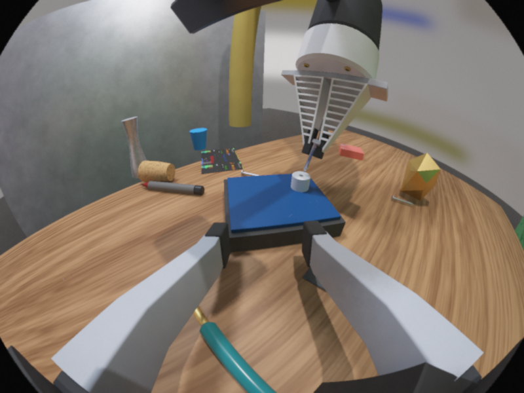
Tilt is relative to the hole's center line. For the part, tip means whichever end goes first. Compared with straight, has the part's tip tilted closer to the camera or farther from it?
Farther from the camera.
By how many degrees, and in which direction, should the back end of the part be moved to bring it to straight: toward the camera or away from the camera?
13°, away from the camera
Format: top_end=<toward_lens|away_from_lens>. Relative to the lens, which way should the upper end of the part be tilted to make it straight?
top_end=away_from_lens
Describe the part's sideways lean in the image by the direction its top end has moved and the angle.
Right, 11°
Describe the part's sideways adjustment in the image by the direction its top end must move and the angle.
Left, 11°
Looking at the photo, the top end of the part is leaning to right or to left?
right
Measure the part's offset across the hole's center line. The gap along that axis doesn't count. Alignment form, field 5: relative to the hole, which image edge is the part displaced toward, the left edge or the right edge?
Right edge
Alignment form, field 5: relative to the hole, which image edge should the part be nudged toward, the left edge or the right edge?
Left edge
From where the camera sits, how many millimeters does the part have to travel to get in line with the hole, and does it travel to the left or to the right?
1.6 mm, to the left
